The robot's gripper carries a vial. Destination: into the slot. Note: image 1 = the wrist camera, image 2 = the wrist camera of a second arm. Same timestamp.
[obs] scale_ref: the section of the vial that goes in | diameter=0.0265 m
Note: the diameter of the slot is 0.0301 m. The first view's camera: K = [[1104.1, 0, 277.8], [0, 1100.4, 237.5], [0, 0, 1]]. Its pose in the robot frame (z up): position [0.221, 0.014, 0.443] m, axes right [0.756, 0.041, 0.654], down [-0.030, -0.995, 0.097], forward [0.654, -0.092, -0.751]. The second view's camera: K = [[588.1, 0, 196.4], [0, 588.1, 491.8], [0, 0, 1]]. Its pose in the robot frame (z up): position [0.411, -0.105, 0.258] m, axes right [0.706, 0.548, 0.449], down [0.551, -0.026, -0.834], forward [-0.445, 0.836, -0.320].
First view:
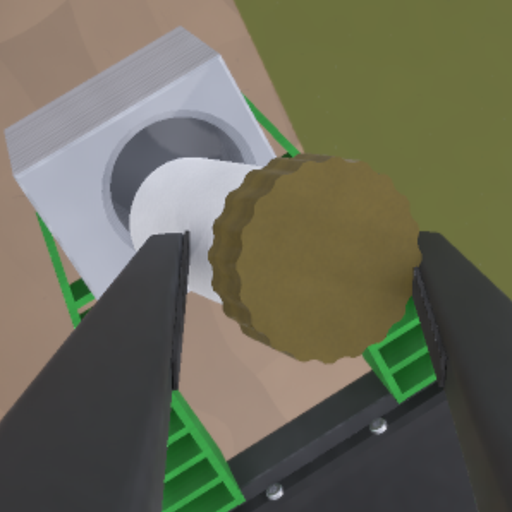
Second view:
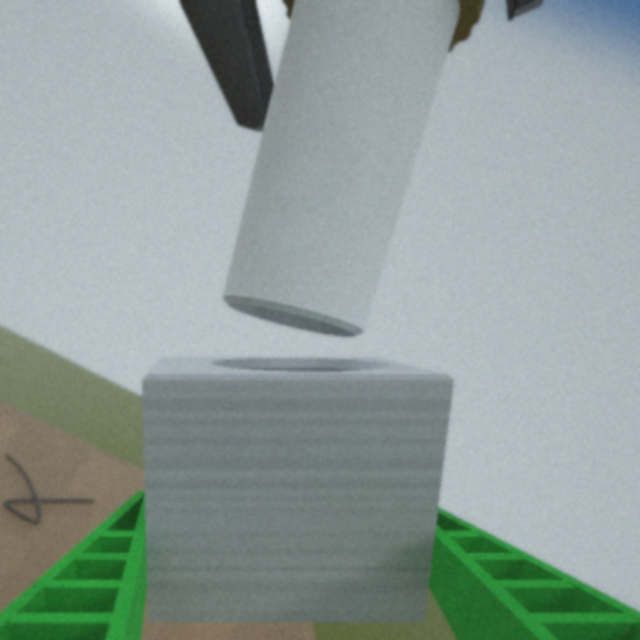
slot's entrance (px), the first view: (181, 187)
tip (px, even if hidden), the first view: (189, 220)
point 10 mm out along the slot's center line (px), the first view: (191, 201)
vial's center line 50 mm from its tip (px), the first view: (296, 251)
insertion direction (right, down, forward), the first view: [-0.27, -0.31, 0.91]
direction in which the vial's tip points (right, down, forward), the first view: [-0.43, -0.12, 0.89]
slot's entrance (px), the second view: (297, 363)
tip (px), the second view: (290, 321)
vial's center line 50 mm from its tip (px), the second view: (373, 16)
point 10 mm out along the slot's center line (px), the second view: (300, 309)
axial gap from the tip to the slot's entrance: 8.0 mm
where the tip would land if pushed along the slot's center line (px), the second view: (288, 365)
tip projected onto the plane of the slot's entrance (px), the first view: (181, 209)
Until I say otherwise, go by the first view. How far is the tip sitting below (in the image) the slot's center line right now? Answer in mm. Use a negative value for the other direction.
4.8
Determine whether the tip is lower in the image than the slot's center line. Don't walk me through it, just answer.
yes
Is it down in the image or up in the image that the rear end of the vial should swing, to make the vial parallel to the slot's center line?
down
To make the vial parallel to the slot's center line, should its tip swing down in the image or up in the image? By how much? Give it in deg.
up, 10 degrees
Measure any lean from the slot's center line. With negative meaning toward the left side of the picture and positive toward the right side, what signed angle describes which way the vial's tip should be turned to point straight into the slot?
+10°
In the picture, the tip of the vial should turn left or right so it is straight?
right
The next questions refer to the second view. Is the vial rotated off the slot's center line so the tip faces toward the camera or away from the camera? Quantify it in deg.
toward, 7 degrees
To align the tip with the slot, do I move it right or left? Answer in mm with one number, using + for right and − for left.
1.7
